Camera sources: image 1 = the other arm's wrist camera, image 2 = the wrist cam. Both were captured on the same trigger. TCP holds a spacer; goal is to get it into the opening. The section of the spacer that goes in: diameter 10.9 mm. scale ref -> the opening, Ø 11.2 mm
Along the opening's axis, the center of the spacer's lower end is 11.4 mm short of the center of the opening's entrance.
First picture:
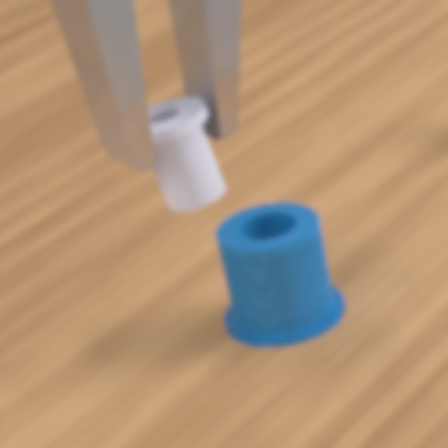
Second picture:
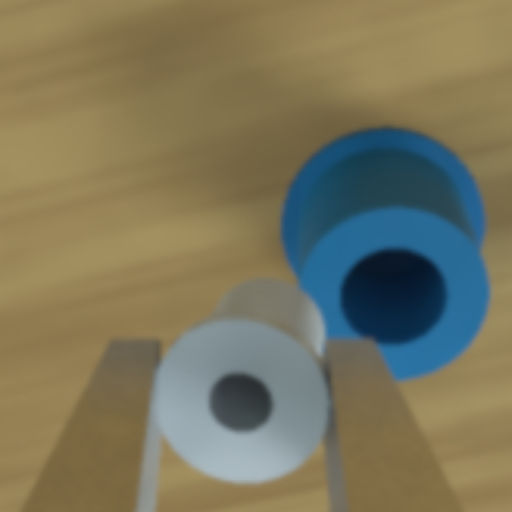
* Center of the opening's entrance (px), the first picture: (267, 226)
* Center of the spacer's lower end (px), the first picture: (197, 196)
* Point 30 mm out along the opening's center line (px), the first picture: (238, 81)
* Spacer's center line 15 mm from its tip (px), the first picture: (168, 124)
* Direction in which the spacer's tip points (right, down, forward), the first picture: [0.22, 0.83, 0.52]
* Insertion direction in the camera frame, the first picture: [0.07, 0.85, 0.52]
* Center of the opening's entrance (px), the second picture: (393, 297)
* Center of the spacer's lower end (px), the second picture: (267, 332)
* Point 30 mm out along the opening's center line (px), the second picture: (417, 453)
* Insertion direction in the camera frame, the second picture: [0.03, -0.43, 0.90]
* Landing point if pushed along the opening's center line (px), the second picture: (270, 281)
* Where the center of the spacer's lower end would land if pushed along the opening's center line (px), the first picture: (209, 250)

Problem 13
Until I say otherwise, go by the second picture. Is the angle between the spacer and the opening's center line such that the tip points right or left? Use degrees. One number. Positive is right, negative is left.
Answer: 6

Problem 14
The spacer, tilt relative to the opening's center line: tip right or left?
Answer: Right

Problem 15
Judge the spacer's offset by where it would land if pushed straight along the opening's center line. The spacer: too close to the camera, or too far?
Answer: Too close

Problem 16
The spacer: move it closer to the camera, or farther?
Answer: Farther

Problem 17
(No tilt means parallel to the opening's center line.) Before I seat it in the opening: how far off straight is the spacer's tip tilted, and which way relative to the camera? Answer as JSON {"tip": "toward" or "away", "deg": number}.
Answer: {"tip": "away", "deg": 7}

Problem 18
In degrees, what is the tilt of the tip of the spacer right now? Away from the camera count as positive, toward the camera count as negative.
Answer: +7°

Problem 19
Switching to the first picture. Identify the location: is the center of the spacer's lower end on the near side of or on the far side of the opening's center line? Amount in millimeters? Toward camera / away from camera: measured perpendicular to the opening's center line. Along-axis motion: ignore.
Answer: Near side, 5.6 mm

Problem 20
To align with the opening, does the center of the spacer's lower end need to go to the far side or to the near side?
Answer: Far side
